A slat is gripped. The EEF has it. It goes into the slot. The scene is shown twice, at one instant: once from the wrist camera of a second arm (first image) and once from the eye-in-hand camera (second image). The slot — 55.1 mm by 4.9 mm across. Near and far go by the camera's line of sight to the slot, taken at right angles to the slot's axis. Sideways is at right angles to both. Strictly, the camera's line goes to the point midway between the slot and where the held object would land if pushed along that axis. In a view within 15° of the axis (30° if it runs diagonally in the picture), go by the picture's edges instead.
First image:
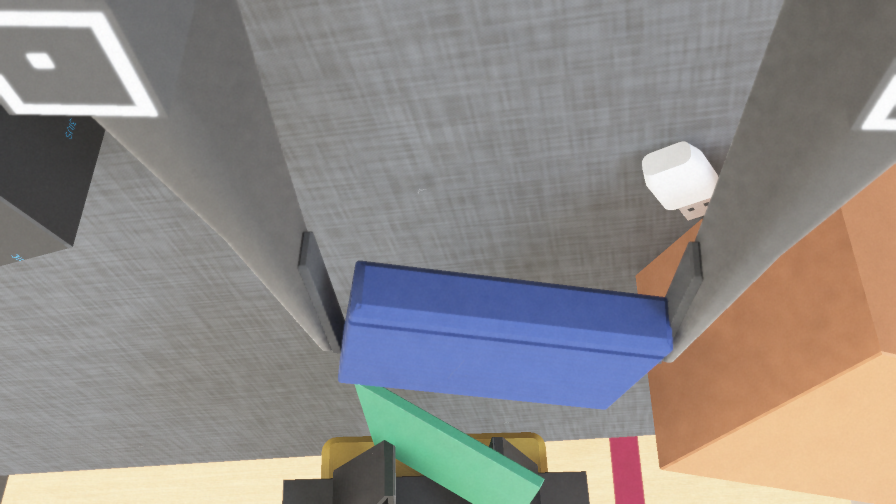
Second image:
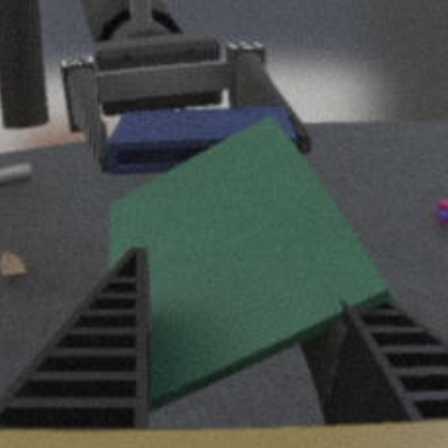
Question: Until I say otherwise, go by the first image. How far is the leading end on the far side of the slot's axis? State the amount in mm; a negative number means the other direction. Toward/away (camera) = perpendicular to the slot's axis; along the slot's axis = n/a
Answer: -6.8

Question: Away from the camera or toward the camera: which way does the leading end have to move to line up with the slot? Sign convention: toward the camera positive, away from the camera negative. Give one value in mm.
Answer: -6.8

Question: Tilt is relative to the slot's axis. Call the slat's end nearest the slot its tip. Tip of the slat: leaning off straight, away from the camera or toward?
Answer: Toward

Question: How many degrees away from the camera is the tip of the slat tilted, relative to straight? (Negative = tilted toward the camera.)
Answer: -7°

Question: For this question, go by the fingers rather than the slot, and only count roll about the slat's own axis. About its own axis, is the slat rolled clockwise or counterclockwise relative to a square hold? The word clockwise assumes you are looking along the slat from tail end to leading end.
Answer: Counterclockwise

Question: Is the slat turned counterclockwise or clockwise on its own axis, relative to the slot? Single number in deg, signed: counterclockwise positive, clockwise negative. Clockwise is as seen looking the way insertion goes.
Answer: +26
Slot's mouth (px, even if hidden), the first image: (476, 372)
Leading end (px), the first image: (447, 429)
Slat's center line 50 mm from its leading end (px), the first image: (445, 465)
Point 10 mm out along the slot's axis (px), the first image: (467, 385)
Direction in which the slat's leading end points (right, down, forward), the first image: [0.01, -0.40, -0.92]
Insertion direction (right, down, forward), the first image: [0.17, -0.44, -0.88]
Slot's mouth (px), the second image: (201, 155)
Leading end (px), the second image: (191, 163)
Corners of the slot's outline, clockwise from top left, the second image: (116, 152), (287, 147), (287, 161), (118, 166)
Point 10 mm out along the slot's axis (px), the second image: (201, 166)
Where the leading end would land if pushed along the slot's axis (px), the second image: (194, 136)
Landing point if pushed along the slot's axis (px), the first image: (466, 399)

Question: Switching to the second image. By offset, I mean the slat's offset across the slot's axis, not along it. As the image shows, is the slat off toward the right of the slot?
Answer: No
